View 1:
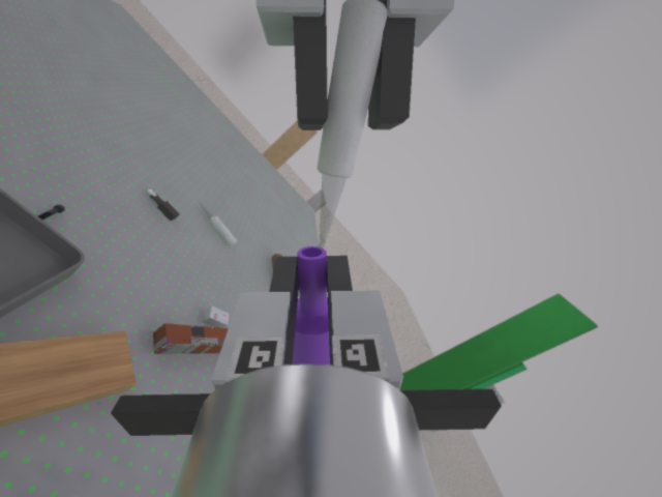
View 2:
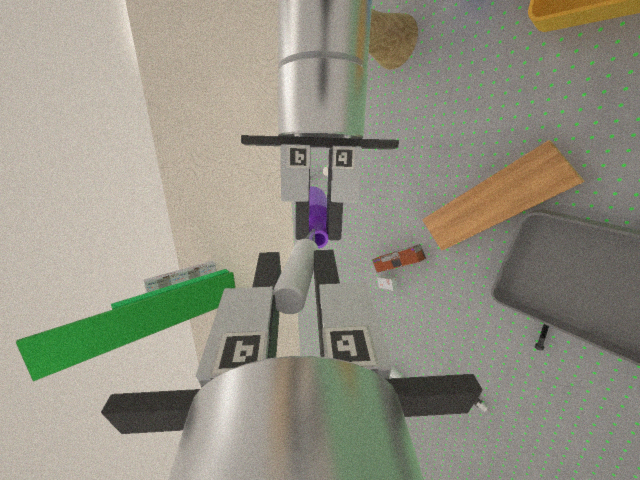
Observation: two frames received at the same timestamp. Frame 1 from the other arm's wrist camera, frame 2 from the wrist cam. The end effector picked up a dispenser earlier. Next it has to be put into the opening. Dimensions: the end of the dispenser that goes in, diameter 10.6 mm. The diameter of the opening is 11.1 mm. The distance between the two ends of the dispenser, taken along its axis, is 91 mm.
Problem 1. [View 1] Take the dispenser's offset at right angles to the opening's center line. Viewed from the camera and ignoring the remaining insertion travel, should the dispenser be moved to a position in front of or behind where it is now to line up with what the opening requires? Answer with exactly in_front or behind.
behind

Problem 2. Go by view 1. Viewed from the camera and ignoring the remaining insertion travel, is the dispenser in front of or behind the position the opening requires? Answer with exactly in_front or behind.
in_front

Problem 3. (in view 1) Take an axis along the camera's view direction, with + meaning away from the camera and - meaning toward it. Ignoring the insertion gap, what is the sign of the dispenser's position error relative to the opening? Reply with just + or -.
-

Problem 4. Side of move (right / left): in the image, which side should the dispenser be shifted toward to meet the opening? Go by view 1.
Left

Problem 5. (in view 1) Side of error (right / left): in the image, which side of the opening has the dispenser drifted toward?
Right

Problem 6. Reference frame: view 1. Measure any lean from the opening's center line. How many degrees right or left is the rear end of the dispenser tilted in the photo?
10° right.

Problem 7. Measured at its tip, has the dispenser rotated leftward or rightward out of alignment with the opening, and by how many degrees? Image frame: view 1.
Leftward, 10°
